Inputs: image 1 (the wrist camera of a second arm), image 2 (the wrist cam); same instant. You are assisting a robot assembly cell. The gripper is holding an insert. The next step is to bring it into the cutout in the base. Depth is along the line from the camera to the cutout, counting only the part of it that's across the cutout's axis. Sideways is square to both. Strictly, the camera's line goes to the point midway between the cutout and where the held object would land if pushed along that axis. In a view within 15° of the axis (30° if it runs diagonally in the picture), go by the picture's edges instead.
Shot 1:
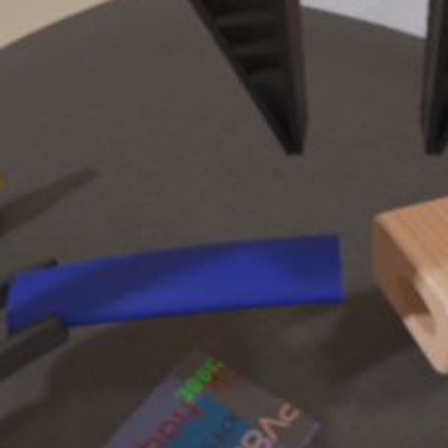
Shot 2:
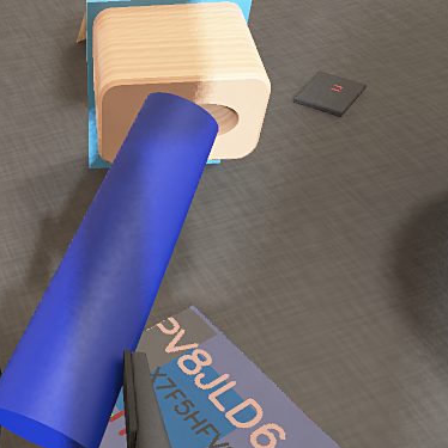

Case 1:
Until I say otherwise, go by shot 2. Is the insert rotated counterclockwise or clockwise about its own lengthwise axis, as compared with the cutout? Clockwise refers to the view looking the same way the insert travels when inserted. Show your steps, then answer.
Across its tip, its midline runs from [147, 98] to [217, 131]
Matched to the cutout, that would run from [144, 108] to [220, 121]
So it's rolled about 18° clockwise
Answer: clockwise

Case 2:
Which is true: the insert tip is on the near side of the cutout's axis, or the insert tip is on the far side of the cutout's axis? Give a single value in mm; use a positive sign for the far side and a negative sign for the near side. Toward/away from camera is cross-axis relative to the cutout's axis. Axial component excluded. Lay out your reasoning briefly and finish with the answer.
Shot 2: tip at [182, 114], cutout at [199, 122]
Shot 1: tip at [340, 266], cutout at [415, 304]
Let g be the gap along the axis, d the offset away from shot 2's camera, and s the offset to the right in shot 2
s ≈ -4.3 mm
In shot 2 it looks -3.3 mm out along the axis: 0.56 g + 0.83 d + 0.02 s = -3.3
In shot 1 it looks 16.7 mm out along the axis: 0.92 g + 0.22 d - 0.33 s = 16.7
Solving: g = 20.9 mm, d = -18.0 mm
Answer: -18.0

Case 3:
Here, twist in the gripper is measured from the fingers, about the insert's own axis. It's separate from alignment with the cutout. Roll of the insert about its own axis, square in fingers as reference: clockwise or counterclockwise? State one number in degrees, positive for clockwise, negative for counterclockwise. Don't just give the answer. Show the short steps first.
Across its tip, its midline runs from [147, 98] to [217, 131]
Square in the fingers, that would run from [144, 108] to [220, 121]
So it's rolled about 18° clockwise
Answer: 18

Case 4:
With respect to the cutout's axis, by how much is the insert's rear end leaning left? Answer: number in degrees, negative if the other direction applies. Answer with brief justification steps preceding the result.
Tip at [182, 114]
50 mm back along its center line: [129, 231]
If it were straight, that would be at [209, 237]
The difference has a component of 75.2 px left
At about 4.42 px/mm, that's 75.2 / 4.42 = 17.0 mm
Its rear end leans asin(17.0 / 50) = 20° that way, so its tip points right
Answer: 20

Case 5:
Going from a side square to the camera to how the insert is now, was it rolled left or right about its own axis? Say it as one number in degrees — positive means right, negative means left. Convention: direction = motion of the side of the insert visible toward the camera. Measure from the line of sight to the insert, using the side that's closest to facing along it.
2

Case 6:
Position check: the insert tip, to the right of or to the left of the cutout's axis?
left

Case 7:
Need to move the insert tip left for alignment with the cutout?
no
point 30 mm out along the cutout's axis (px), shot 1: [326, 335]
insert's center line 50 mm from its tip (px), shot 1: [170, 280]
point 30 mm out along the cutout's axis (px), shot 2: [213, 180]
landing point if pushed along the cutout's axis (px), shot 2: [173, 75]
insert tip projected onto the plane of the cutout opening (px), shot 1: [404, 247]

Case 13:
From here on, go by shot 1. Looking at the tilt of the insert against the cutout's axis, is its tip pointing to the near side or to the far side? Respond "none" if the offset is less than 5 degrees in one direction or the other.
near side

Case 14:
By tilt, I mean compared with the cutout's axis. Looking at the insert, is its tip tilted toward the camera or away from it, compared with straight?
toward
